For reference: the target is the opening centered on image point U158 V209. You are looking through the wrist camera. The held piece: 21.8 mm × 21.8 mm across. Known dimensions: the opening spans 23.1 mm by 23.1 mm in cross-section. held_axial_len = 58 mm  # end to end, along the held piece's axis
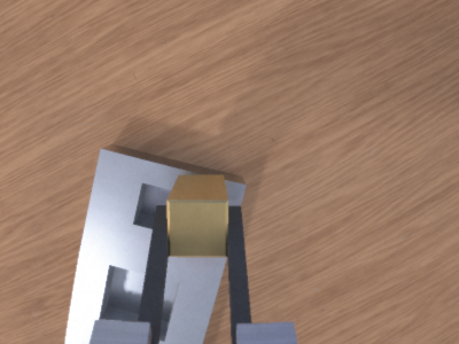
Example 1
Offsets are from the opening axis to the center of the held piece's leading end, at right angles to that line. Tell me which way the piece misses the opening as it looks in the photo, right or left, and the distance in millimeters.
Right, 22.2 millimeters
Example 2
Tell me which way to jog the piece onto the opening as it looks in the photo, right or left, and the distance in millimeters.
Left, 22.2 millimeters
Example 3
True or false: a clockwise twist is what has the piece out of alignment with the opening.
False
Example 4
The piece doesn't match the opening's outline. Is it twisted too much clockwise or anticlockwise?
anticlockwise
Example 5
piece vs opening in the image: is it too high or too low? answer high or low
high
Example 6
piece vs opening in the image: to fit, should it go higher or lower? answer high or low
low
